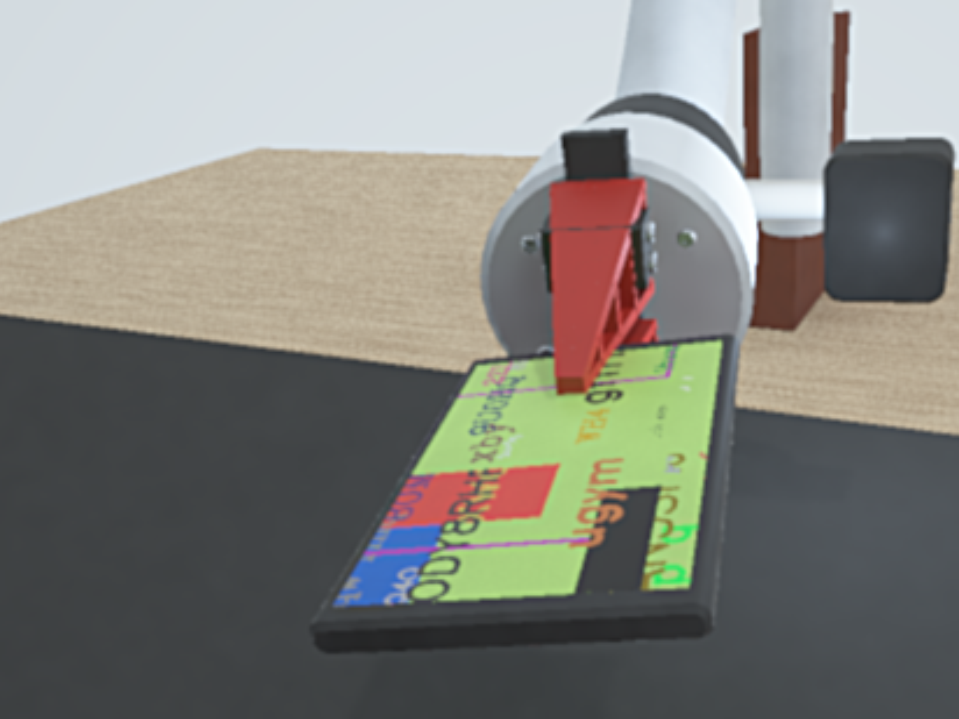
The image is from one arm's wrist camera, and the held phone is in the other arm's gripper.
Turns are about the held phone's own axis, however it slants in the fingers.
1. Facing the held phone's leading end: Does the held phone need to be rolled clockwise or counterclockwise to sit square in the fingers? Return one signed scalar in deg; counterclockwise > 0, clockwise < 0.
-5
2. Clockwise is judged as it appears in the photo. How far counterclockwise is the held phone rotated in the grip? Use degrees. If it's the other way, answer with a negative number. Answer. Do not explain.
5
